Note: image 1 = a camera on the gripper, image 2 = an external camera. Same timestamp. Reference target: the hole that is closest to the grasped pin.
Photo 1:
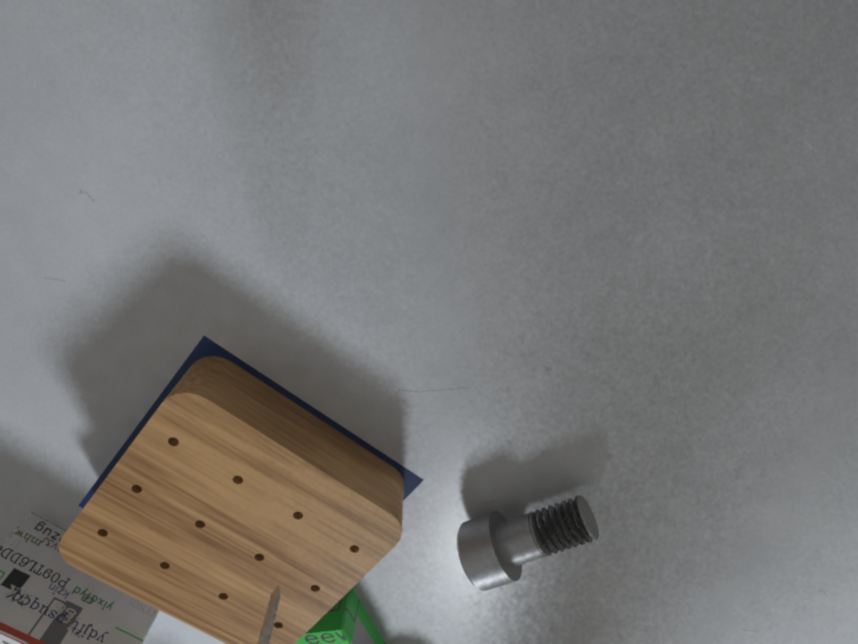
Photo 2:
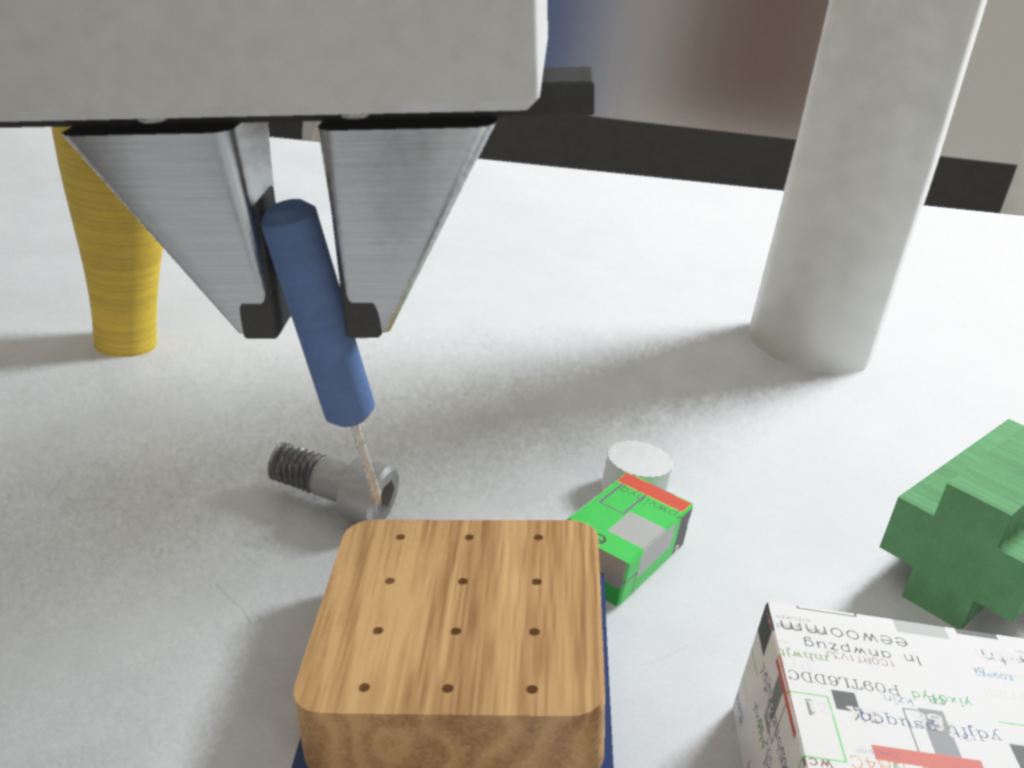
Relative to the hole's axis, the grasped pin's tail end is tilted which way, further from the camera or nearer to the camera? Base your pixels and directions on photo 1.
nearer

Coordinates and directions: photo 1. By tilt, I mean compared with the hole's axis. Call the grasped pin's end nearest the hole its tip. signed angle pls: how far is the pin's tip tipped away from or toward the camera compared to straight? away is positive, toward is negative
+9°

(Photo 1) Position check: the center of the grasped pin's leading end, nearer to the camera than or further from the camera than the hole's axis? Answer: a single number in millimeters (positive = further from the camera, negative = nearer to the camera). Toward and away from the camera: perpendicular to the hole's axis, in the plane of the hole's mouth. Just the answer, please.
0

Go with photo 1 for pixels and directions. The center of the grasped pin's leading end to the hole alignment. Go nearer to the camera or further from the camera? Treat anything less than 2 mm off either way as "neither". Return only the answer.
neither
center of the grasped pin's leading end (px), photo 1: (278, 585)
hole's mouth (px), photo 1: (298, 515)
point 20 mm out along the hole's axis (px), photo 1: (279, 581)
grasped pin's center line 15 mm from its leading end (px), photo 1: (263, 642)
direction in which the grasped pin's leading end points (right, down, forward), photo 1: [-0.08, -0.24, 0.97]
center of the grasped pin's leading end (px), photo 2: (380, 505)
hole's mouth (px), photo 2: (389, 580)
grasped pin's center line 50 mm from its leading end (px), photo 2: (317, 309)
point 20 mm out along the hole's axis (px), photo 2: (382, 510)
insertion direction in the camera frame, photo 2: [0.03, 0.89, 0.46]
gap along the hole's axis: 21 mm
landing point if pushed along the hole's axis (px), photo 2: (388, 581)
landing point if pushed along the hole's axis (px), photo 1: (298, 514)

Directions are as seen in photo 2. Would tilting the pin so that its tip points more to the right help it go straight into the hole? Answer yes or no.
no

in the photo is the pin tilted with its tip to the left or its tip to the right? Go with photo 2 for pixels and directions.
right
